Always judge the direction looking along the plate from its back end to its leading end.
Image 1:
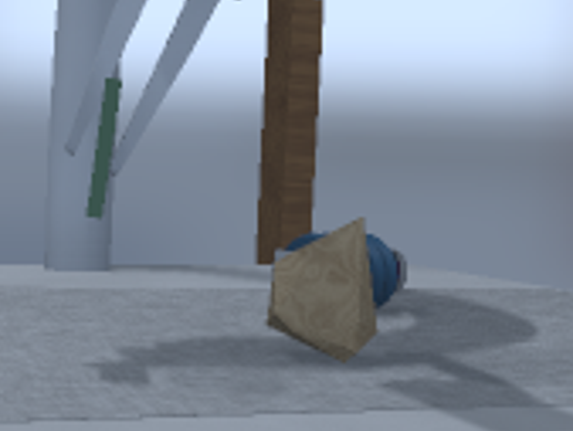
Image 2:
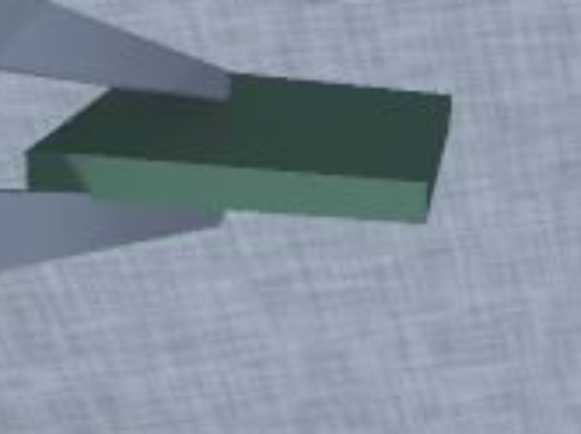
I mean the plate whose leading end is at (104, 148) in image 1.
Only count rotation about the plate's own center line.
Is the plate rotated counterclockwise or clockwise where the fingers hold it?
Clockwise

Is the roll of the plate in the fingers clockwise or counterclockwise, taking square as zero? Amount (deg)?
17° clockwise
